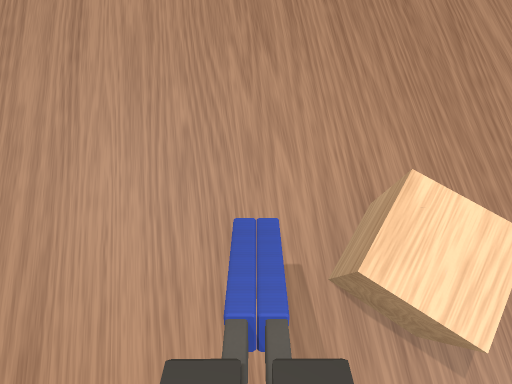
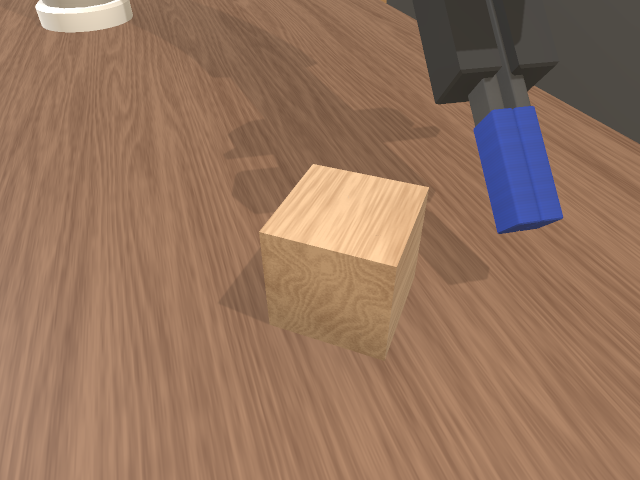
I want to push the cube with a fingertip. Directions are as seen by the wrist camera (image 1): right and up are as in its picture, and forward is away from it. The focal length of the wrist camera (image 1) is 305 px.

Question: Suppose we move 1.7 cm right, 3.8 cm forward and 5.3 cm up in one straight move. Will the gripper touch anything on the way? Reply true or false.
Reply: false
